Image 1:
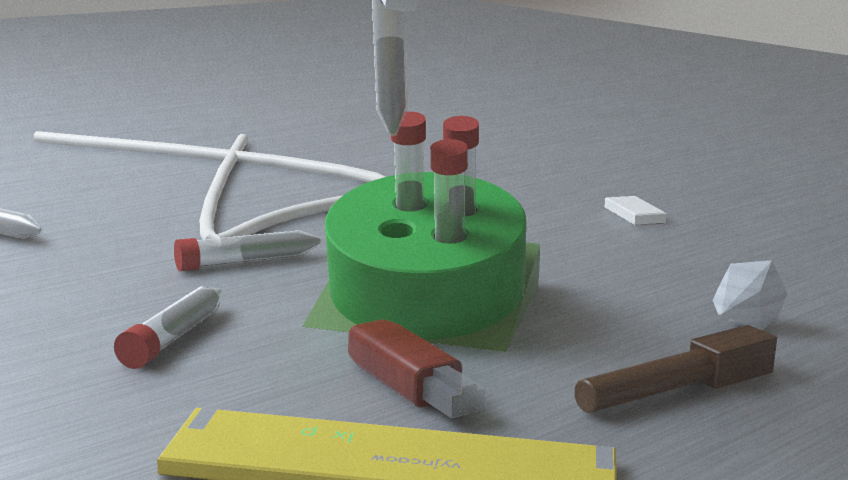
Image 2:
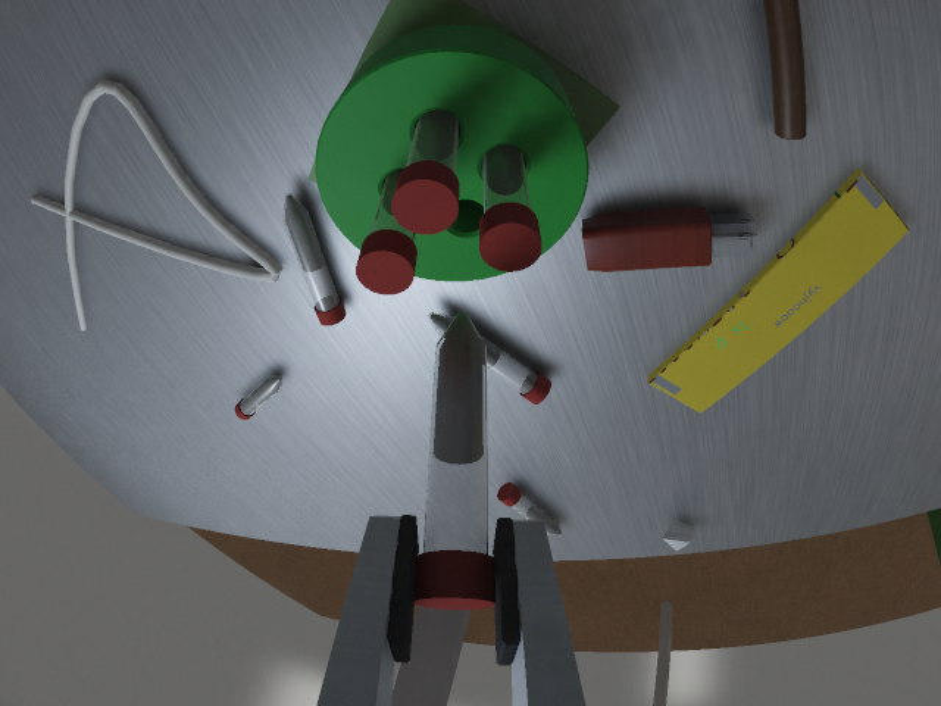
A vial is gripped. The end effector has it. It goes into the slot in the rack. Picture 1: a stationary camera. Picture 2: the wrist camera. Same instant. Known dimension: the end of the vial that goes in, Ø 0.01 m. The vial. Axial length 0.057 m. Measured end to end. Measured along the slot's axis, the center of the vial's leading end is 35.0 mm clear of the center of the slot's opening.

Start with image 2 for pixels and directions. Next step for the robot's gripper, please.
It's lined up and straight, so slide it straight in.

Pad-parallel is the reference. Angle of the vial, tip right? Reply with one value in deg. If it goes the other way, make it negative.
0
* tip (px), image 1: (393, 134)
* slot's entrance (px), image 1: (397, 228)
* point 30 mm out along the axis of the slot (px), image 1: (394, 148)
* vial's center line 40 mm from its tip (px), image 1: (388, 16)
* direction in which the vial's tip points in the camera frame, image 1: [0.02, 0.86, 0.51]
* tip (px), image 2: (462, 315)
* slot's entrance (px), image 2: (466, 218)
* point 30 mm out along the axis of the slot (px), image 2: (463, 298)
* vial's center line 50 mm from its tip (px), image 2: (455, 557)
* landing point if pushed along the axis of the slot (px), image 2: (465, 218)
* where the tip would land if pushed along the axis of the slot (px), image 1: (396, 228)
